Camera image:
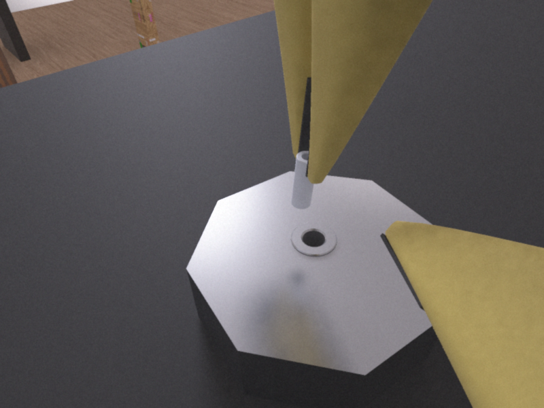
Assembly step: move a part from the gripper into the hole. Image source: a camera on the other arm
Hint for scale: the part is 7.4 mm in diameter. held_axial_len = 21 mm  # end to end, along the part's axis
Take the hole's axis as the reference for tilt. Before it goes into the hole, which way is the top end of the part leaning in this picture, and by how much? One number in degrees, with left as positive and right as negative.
-4.3°
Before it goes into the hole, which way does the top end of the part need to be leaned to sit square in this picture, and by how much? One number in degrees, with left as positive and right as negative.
4.3°
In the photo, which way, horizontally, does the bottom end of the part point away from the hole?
Left
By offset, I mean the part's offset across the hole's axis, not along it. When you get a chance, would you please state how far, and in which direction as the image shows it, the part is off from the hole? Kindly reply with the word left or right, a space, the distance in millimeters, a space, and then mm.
left 6.0 mm
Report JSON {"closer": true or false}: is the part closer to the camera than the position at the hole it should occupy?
{"closer": true}
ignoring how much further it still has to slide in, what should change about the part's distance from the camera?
make it farther
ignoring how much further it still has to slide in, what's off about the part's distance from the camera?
it's too close
